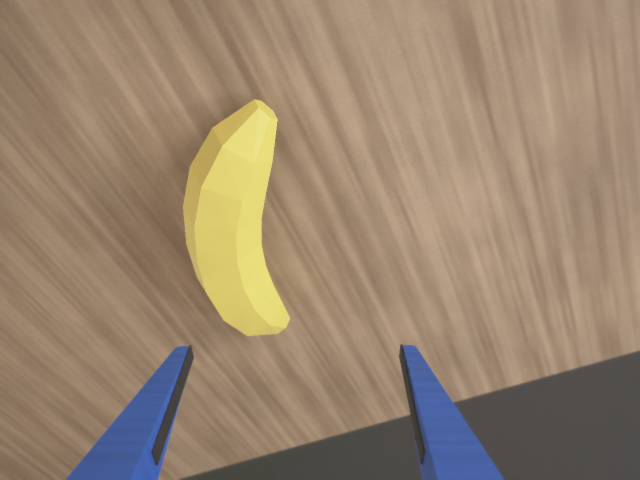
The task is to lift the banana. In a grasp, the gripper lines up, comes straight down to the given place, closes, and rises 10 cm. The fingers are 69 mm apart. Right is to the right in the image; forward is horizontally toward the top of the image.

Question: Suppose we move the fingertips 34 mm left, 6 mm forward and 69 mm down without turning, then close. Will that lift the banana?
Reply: Yes.

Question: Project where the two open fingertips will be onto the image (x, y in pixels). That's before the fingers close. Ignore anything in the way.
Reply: (156, 232) and (305, 231)

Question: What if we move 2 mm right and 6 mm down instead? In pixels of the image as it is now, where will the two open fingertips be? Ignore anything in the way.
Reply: (203, 339) and (403, 337)

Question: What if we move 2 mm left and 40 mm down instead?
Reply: (213, 279) and (380, 278)

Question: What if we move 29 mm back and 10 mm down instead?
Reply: (210, 386) and (388, 386)

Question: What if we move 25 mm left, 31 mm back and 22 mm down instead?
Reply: (156, 364) and (322, 363)

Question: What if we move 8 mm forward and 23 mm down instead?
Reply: (204, 290) and (391, 288)

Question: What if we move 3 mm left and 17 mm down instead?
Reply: (195, 317) and (383, 316)

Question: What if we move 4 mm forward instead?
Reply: (191, 343) and (400, 342)
